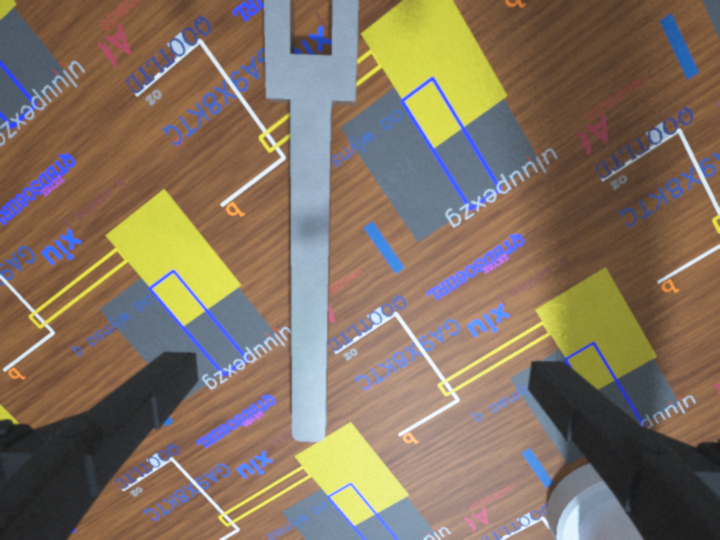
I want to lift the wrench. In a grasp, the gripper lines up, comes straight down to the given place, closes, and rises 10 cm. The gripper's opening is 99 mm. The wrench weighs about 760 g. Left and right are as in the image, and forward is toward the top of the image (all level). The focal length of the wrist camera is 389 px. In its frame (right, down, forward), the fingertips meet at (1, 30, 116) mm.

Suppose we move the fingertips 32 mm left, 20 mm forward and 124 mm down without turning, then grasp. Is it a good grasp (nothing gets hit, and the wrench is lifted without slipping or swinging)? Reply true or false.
false

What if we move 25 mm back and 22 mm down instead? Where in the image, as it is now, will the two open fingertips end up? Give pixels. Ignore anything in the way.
(229, 401) and (498, 408)

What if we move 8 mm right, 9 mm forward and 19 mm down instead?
(242, 317) and (533, 323)
